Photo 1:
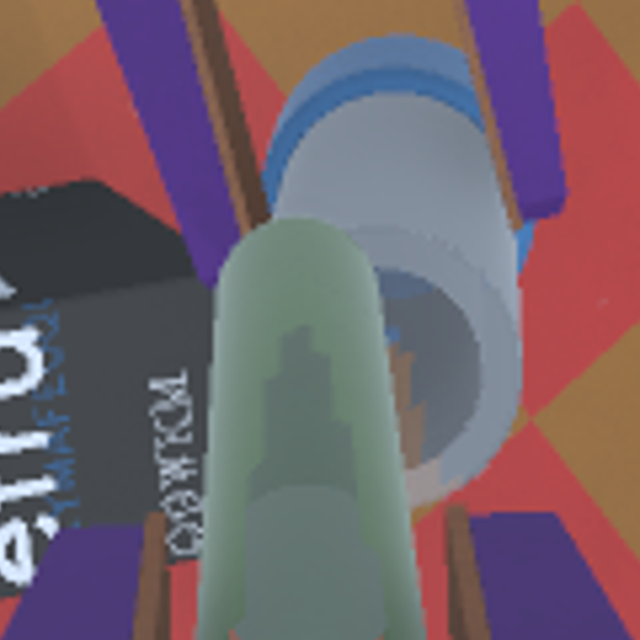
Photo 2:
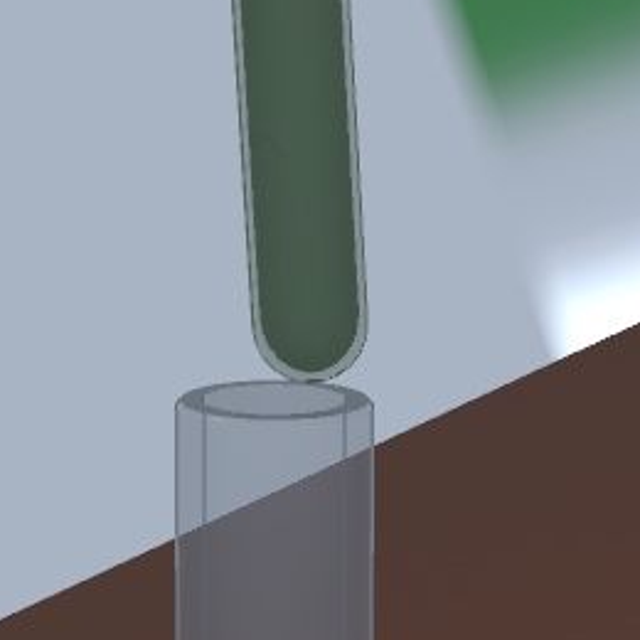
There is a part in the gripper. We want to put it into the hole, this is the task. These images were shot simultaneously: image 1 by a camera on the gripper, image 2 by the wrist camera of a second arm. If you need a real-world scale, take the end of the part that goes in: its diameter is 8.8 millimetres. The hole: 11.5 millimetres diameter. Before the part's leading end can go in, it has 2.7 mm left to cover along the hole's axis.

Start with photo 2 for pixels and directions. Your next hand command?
Swing the part's rear end 3 degrees right, pivoting on its tip. Shift the part 3.0 mm left and 6.5 mm to the far side. Then slide it straight in.
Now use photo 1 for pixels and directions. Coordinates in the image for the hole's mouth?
x=379, y=370
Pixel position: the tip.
x=297, y=280
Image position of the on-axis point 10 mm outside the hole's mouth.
x=373, y=421
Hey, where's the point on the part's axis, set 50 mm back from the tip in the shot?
x=308, y=586
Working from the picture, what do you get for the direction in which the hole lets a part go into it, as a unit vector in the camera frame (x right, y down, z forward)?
[0.08, 0.00, 1.00]
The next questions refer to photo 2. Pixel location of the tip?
x=313, y=381
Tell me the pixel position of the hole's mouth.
x=274, y=398
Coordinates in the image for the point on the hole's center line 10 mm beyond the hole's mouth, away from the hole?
x=274, y=274
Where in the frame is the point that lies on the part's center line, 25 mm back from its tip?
x=293, y=48
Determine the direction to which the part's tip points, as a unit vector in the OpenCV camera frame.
[0.06, 1.00, 0.07]
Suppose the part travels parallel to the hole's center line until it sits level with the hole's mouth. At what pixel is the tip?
x=313, y=416
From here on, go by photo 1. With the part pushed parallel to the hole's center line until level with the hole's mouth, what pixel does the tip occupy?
x=299, y=268
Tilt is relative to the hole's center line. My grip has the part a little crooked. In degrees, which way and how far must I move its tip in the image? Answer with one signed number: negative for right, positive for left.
-4°
